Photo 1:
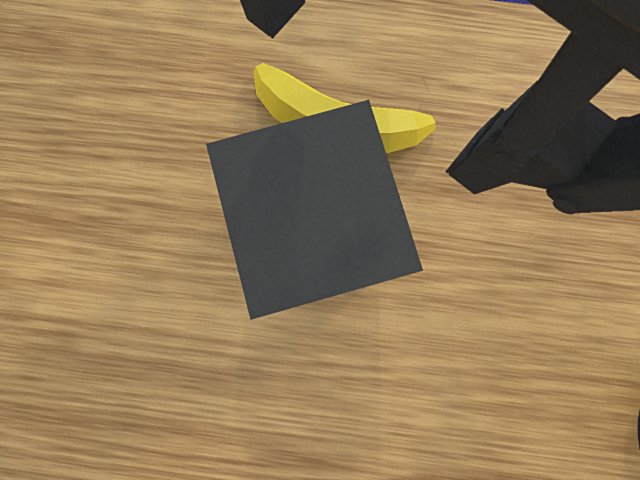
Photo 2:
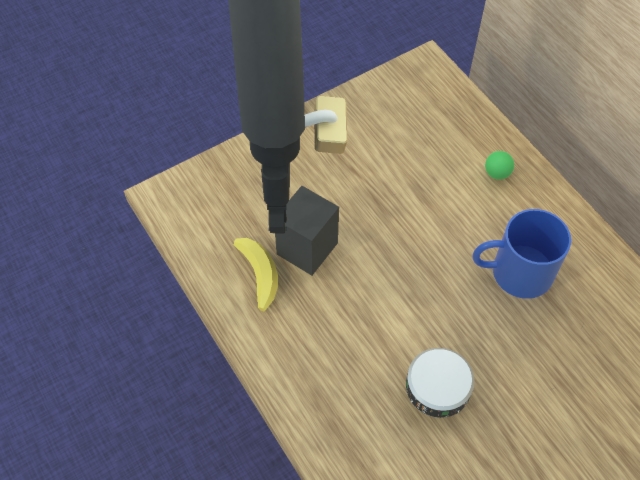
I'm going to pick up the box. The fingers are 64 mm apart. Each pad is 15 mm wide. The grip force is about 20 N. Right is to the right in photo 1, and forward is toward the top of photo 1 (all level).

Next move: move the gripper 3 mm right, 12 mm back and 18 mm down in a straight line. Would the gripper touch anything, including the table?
No
